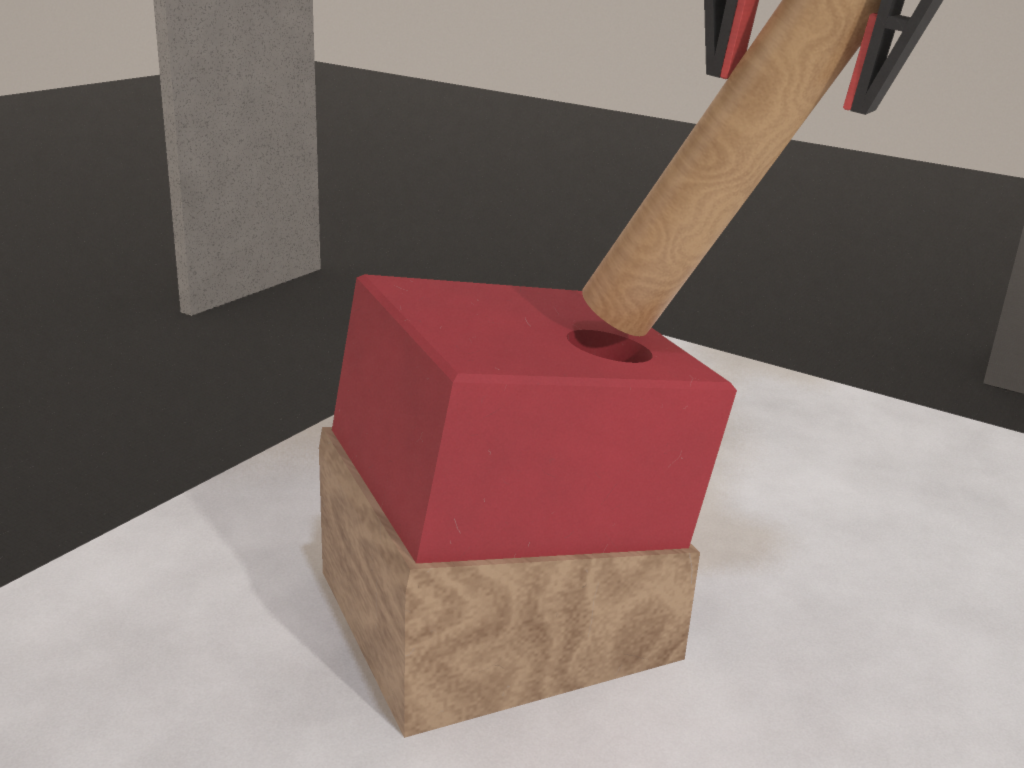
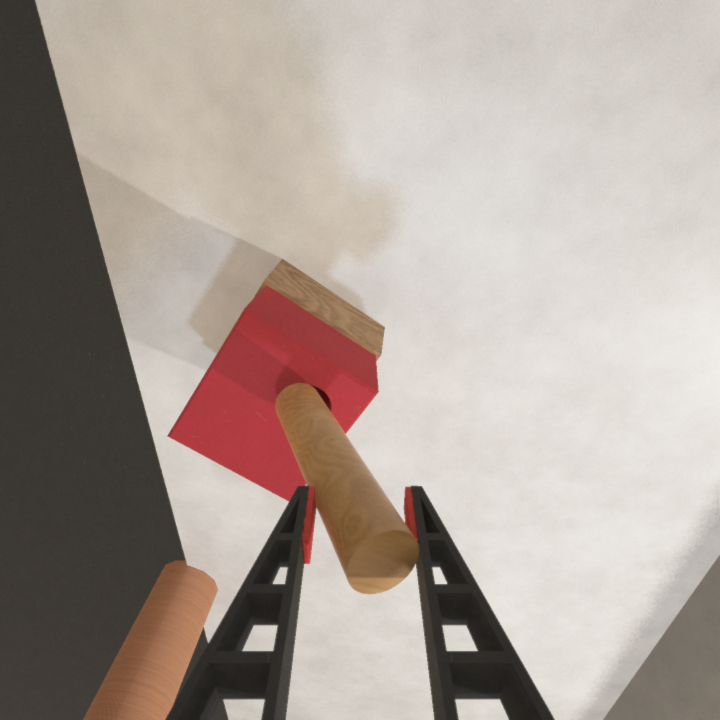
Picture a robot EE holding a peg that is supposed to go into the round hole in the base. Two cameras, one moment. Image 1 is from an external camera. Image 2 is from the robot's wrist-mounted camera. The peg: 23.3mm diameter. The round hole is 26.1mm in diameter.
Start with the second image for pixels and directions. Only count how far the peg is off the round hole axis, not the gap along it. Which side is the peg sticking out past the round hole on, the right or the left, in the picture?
left
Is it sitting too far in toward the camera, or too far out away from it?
Too far in toward the camera
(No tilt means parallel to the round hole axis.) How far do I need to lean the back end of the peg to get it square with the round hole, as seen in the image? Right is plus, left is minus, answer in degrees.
-20°
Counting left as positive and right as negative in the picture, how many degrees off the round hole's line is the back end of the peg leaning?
-20°
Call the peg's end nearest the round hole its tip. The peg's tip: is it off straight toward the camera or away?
Away, by 7°.
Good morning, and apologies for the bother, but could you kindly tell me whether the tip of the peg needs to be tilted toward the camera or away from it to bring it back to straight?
Toward
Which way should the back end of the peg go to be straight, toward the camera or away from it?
Away from the camera, by 7°.
